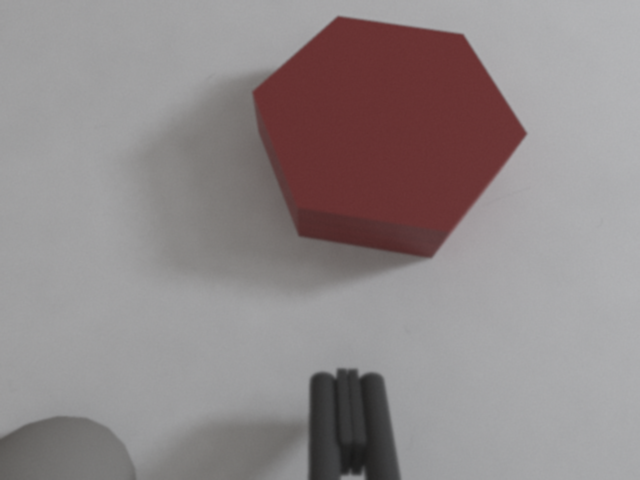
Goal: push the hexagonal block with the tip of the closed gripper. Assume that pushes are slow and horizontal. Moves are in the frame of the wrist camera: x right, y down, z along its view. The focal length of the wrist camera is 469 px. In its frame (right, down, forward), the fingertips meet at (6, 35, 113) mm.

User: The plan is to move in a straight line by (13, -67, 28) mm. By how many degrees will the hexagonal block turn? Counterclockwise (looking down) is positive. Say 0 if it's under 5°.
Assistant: 0

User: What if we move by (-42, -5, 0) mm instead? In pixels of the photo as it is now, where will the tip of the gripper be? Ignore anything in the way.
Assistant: (169, 364)
